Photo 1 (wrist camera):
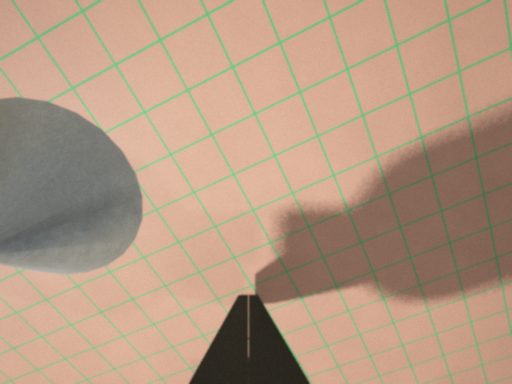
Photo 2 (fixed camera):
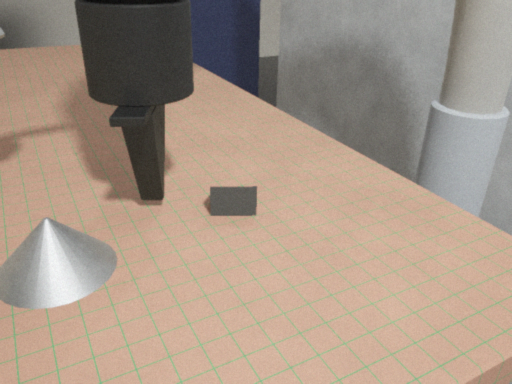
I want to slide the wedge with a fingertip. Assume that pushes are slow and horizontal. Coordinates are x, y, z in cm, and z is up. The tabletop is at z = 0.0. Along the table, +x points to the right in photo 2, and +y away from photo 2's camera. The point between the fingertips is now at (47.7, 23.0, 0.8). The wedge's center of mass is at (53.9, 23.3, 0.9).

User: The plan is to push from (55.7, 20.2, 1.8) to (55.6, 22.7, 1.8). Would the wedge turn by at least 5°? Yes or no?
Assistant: Yes
